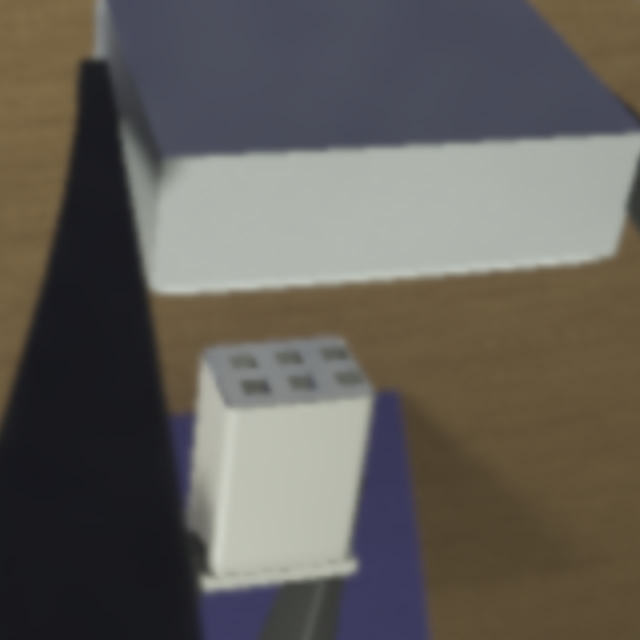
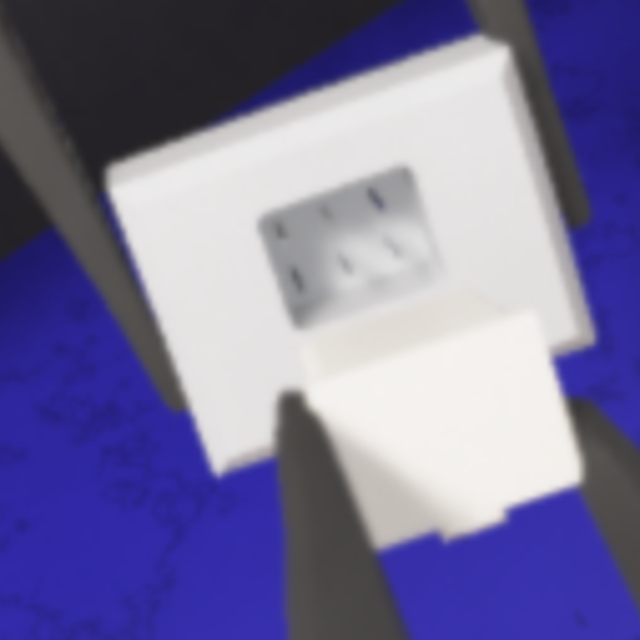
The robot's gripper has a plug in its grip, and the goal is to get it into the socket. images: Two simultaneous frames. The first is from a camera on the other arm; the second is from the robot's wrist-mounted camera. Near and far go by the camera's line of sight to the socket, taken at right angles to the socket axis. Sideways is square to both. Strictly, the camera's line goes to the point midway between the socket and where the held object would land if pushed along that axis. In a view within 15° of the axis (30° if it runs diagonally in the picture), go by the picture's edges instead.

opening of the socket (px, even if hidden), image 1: [343, 203]
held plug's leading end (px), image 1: [287, 370]
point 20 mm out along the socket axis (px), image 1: [317, 347]
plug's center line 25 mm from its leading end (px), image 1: [268, 529]
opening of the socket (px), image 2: [352, 248]
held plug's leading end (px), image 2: [409, 383]
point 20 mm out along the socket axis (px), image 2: [378, 292]
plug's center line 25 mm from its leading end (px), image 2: [441, 427]
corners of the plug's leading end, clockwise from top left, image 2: [297, 344], [475, 283], [518, 421], [342, 480]
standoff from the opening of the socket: 29.6 mm
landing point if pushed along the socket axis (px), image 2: [367, 305]
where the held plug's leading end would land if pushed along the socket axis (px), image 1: [321, 168]
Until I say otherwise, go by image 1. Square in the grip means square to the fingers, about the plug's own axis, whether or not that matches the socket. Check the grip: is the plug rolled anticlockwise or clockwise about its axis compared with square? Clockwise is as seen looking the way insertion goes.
anticlockwise
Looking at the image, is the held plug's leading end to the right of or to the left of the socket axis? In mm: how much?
left, 3.0 mm
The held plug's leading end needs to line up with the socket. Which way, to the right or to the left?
right
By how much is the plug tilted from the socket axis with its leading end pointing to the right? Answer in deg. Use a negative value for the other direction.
-3.5
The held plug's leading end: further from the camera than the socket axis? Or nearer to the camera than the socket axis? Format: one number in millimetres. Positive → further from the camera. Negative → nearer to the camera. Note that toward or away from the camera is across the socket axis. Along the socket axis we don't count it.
6.3
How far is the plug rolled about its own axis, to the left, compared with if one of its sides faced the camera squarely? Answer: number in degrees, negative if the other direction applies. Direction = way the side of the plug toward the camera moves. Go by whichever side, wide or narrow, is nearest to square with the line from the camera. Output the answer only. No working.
-19.7
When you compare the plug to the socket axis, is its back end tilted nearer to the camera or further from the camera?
nearer
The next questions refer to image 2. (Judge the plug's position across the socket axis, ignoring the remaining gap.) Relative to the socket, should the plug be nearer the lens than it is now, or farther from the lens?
Nearer
